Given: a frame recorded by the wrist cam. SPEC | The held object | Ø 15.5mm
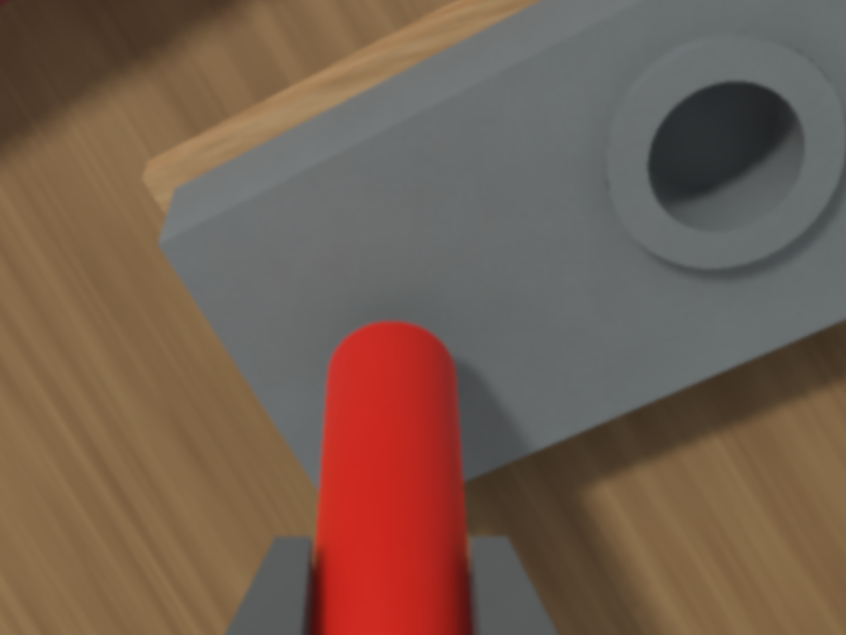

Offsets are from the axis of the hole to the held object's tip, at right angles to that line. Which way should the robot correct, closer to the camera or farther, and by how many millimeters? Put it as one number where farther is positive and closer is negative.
-16 mm
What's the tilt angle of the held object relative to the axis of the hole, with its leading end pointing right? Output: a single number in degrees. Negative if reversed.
0
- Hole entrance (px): (726, 158)
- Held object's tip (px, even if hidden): (391, 370)
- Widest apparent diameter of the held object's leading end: 94 px
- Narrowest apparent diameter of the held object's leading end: 83 px
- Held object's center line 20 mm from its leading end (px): (391, 459)
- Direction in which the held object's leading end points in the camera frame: [0.00, -0.60, 0.80]
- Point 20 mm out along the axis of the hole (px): (760, 231)
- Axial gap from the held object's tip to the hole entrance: 0.003 m
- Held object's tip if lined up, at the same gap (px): (730, 167)
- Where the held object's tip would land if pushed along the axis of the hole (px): (391, 360)
